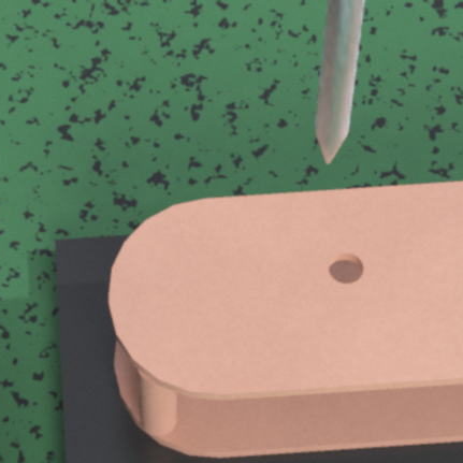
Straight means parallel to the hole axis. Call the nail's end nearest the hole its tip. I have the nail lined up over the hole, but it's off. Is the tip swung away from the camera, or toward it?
Toward the camera.
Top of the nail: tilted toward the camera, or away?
Away
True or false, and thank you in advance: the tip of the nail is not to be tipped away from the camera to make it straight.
False
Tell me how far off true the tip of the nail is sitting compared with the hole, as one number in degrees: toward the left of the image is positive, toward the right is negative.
-2°
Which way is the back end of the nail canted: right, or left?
It's canted left.
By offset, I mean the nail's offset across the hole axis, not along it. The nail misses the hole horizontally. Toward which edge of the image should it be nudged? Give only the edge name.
right
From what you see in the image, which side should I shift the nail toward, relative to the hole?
The right
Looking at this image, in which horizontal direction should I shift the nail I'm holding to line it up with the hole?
To the right.
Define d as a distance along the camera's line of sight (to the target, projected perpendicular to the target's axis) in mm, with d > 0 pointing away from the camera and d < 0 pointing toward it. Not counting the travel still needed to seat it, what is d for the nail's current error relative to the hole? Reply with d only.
-4
